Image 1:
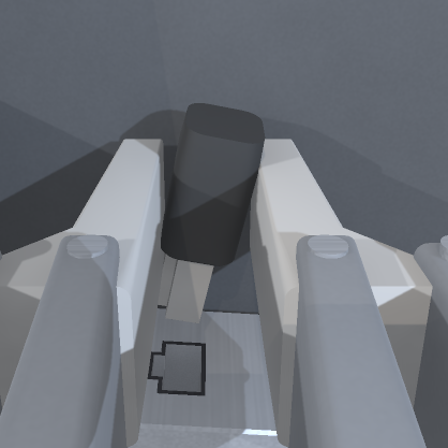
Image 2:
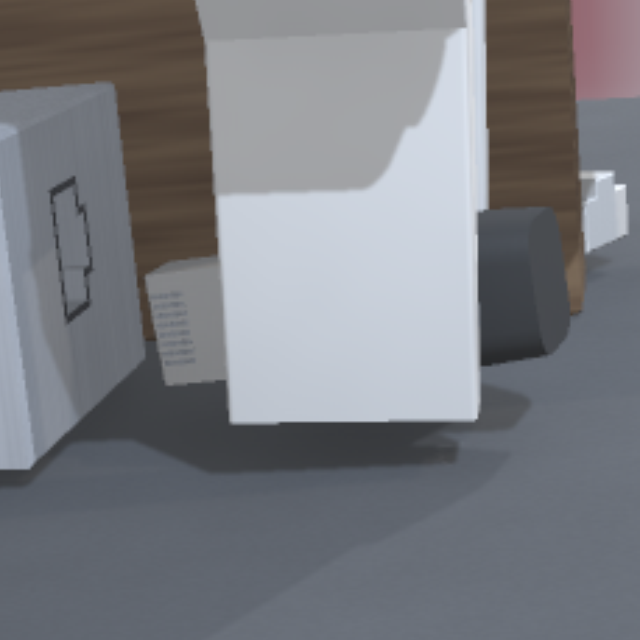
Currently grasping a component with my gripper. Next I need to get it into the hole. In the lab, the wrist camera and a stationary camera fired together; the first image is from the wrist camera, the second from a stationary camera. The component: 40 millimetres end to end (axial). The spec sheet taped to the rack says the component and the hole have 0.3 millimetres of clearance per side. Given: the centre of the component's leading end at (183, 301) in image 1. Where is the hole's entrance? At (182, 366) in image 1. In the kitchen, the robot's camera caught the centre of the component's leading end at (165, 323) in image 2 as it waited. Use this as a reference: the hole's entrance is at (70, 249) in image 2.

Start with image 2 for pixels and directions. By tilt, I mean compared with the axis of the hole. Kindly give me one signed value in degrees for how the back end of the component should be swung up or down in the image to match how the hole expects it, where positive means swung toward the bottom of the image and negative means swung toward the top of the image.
+3°
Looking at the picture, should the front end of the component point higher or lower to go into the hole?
higher
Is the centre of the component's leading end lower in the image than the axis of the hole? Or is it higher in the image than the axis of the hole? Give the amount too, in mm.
lower, 8 mm
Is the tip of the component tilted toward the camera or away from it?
away
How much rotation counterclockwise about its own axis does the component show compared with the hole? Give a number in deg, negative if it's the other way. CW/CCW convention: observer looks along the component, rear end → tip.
0
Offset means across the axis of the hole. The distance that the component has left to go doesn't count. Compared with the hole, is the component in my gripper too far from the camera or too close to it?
It's too far from the camera.
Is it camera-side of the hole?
No.
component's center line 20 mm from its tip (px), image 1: (202, 219)
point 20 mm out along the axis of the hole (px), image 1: (188, 280)
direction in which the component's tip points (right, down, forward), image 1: [-0.20, 0.86, 0.46]
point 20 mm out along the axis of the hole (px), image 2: (259, 237)
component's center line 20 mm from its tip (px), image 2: (348, 302)
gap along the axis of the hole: 9 mm
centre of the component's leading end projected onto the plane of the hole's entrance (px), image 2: (82, 328)
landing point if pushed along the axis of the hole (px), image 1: (181, 336)
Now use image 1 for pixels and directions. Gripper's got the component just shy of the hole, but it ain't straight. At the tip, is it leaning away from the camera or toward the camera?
Away
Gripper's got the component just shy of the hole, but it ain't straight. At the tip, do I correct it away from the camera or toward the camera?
Toward
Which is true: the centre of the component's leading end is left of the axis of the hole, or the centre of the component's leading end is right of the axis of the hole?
left
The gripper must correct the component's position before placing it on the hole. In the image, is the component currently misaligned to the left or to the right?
To the left
